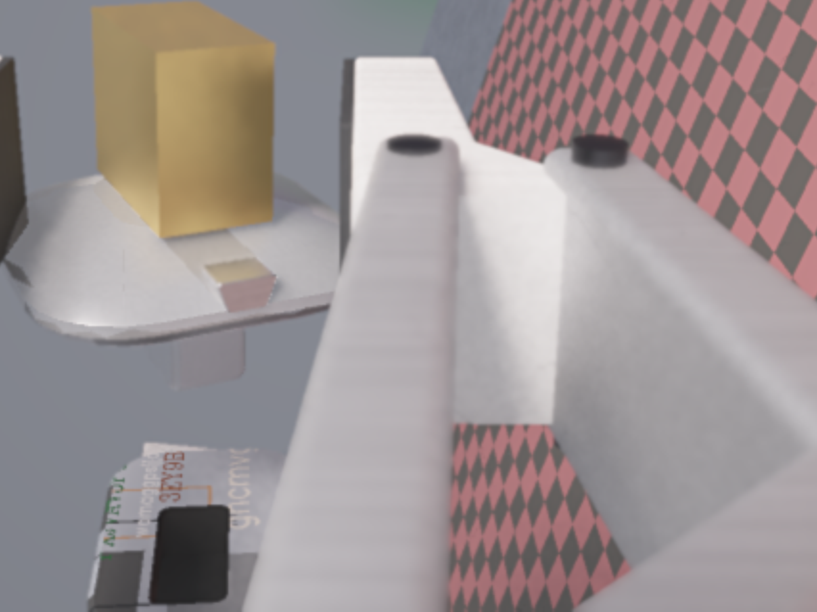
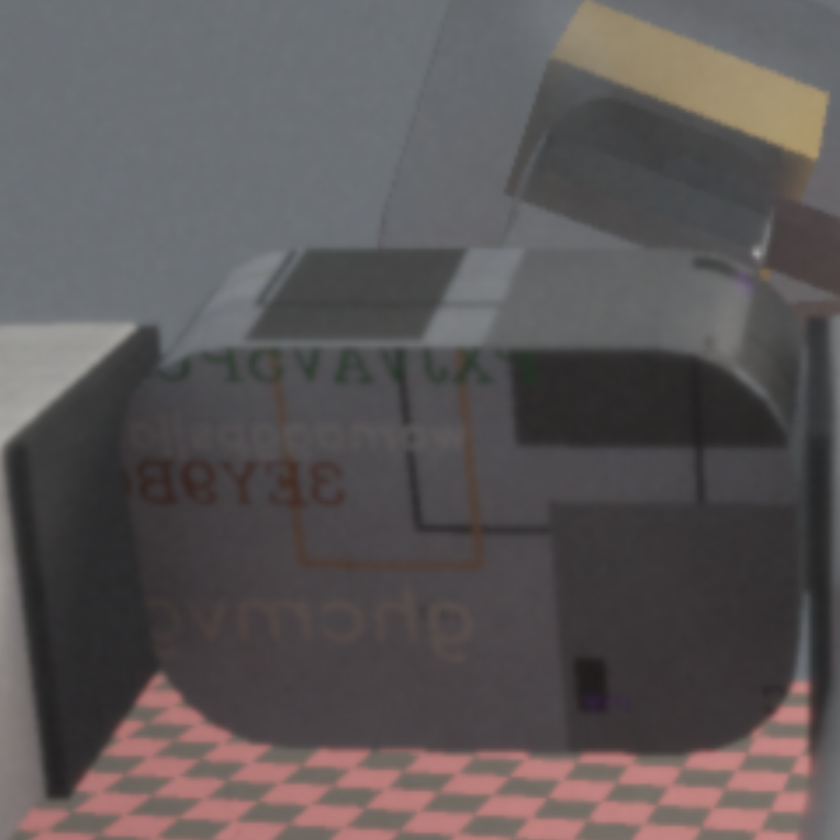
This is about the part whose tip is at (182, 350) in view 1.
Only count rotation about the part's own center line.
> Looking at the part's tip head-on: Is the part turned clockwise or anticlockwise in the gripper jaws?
Clockwise
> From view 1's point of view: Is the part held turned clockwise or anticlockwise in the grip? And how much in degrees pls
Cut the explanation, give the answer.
27 deg anticlockwise
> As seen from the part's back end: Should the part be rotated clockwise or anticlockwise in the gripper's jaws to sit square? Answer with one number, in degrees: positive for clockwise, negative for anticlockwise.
+27
